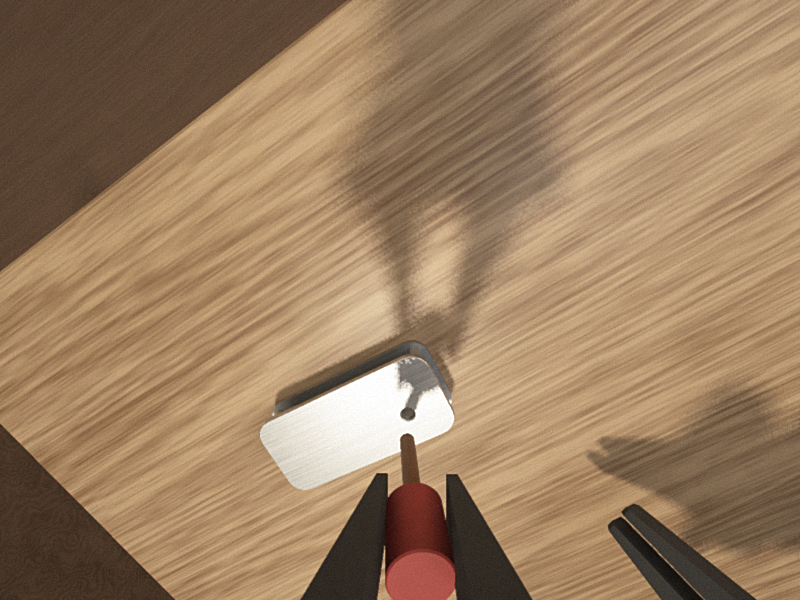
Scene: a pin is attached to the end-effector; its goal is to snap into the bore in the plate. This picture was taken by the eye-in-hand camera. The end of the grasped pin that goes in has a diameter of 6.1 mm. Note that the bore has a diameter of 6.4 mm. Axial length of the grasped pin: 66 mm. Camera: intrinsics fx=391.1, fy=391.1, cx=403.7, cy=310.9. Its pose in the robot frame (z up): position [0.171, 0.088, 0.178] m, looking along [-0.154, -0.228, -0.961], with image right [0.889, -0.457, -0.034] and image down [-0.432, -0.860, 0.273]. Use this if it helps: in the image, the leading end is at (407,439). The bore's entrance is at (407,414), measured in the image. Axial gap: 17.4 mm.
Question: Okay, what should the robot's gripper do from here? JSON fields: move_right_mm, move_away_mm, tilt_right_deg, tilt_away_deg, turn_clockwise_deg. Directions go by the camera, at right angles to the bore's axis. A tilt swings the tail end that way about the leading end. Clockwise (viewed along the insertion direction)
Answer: {"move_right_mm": -0.2, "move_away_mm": -1.3, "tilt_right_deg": -4, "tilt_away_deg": 4, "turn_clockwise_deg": 0}
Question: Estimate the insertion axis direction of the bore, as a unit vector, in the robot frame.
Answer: [0.00, 0.00, -1.00]
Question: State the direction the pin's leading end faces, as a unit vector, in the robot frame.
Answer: [-0.10, -0.02, -0.99]
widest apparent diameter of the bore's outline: 14 px
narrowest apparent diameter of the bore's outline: 12 px
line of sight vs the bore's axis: 31 degrees
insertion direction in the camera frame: [0.03, -0.27, 0.96]
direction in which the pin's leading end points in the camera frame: [-0.05, -0.21, 0.98]
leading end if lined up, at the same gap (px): (406,437)
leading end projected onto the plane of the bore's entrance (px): (408,417)
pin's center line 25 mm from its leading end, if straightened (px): (405,482)
